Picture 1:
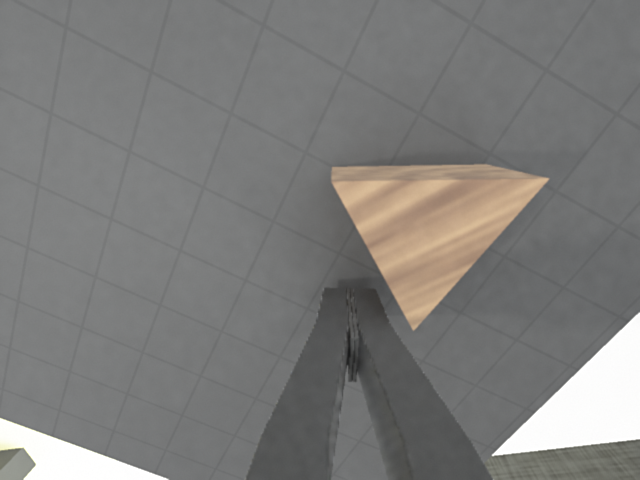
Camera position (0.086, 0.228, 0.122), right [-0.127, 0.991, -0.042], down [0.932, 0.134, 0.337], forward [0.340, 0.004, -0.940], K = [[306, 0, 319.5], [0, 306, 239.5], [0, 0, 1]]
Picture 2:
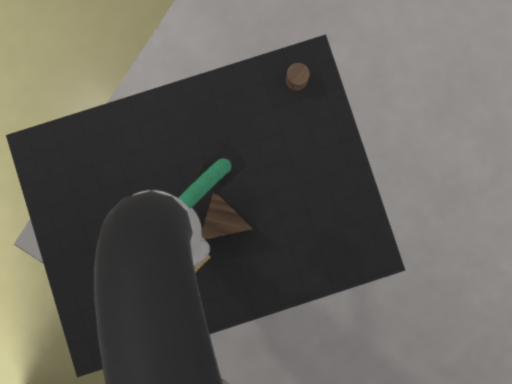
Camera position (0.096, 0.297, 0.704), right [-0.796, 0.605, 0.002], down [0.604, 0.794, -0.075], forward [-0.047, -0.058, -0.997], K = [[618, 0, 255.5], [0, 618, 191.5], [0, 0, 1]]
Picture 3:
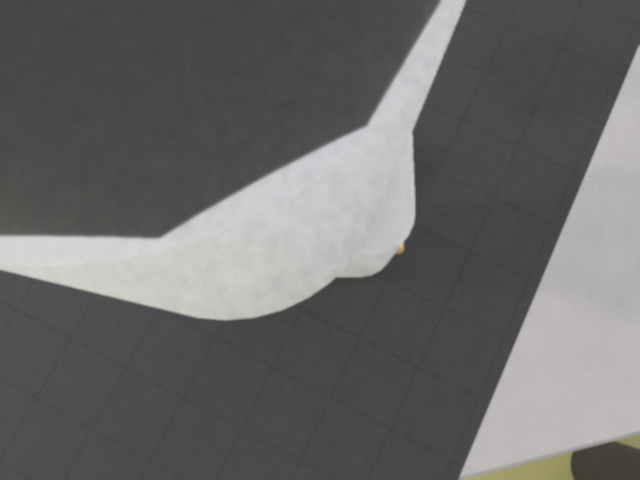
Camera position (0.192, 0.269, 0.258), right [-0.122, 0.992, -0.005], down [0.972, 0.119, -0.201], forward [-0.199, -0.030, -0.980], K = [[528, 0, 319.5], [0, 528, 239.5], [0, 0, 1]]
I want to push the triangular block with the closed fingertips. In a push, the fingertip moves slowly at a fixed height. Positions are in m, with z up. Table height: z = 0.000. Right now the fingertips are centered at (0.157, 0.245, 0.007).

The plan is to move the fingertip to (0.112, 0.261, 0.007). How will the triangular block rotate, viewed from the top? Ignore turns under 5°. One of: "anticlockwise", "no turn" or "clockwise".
anticlockwise

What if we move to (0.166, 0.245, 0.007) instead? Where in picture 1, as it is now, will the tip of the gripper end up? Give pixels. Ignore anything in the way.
(345, 324)
